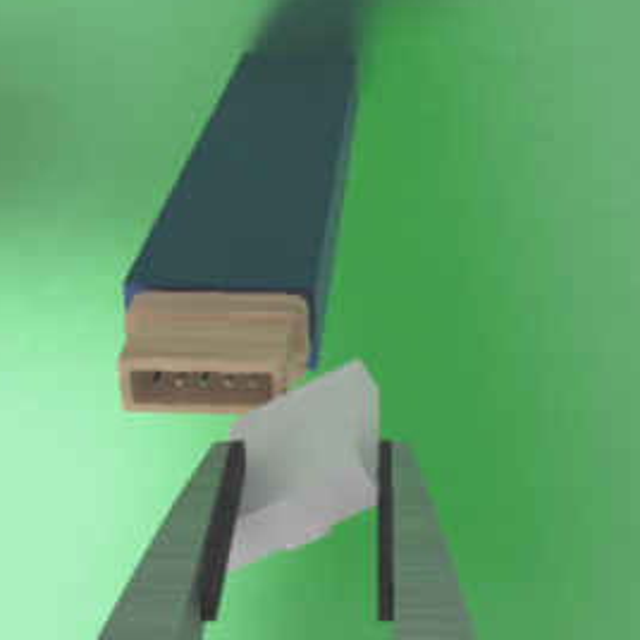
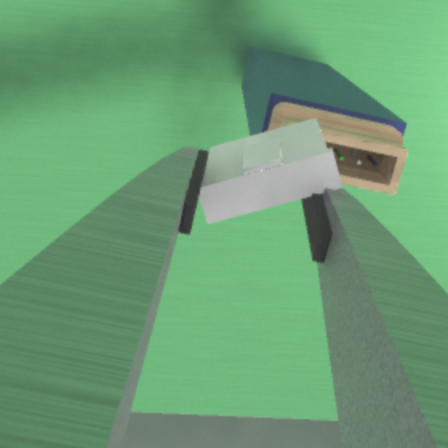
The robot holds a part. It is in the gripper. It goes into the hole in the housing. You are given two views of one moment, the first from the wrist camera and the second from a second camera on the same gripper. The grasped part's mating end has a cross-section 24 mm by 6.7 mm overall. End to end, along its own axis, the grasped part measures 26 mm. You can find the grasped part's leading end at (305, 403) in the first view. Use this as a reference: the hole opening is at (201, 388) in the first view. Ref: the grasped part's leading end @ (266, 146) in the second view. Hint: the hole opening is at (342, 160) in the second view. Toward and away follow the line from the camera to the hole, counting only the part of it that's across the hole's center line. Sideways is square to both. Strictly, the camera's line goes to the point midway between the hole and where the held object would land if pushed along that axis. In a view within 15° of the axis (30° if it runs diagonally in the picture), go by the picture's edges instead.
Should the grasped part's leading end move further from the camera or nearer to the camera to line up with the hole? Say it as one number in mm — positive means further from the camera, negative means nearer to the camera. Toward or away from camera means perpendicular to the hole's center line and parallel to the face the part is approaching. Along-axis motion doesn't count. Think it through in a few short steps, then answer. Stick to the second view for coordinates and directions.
The second view: leading end at (266, 146), hole at (342, 160)
The first view: leading end at (305, 403), hole at (201, 388)
Let g be the gap along the axis, d the offset away from the second view's camera, and s the offset to the right in the second view
s ≈ -13.8 mm
In the second view it looks -11.8 mm out along the axis: 0.32 g + 0.94 d + 0.14 s = -11.8
In the first view it looks -2.3 mm out along the axis: 0.65 g - 0.41 d + 0.64 s = -2.3
Solving: g = 2.8 mm, d = -11.5 mm
Answer: +11.5

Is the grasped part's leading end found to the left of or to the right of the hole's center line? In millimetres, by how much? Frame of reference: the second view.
13.8 mm left

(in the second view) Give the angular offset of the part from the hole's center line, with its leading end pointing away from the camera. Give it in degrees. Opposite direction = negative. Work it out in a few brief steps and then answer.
Leading end at (266, 146)
20 mm back along its center line: (268, 177)
If it were straight, that would be at (273, 172)
The difference has a component of 2.6 px further from the camera
At about 5.07 px/mm, that's 2.6 / 5.07 = 0.5 mm
Its back end leans asin(0.5 / 20) = 1° that way, so its leading end points nearer to the camera
Answer: -1

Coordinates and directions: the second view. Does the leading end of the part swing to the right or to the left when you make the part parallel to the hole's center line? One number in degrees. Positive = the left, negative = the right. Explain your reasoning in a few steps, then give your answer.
Leading end at (266, 146)
20 mm back along its center line: (268, 177)
If it were straight, that would be at (273, 172)
The difference has a component of 7.0 px to the left
At about 5.28 px/mm, that's 7.0 / 5.28 = 1.3 mm
Its back end leans asin(1.3 / 20) = 4° that way, so its leading end points to the right
Answer: +4

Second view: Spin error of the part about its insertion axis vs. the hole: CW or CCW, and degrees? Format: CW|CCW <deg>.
CCW 29

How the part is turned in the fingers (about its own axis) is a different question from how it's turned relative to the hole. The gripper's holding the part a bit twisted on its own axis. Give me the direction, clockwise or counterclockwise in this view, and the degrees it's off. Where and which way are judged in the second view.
Counterclockwise, 29°

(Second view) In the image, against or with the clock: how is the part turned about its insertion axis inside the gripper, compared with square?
against the clock
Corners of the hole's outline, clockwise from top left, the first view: (128, 370), (272, 373), (273, 407), (132, 403)
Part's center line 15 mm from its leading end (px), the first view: (298, 466)
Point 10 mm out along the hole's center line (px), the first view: (188, 430)
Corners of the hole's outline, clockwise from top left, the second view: (294, 134), (397, 157), (389, 185), (287, 163)
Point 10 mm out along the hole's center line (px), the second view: (351, 173)
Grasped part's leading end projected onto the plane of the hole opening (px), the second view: (266, 143)
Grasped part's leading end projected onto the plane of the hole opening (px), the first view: (307, 391)

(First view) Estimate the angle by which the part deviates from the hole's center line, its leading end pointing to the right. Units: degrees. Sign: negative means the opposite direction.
-1
